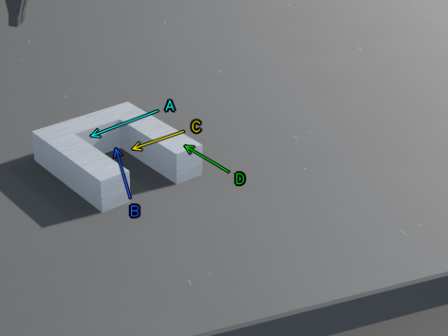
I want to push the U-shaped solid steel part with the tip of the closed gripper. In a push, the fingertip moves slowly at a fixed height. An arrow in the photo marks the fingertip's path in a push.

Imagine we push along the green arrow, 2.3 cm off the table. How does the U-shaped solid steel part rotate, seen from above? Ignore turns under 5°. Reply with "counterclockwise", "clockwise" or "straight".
counterclockwise

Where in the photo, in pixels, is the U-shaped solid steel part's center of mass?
[111, 149]

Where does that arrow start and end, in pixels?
From [228, 171] to [185, 146]
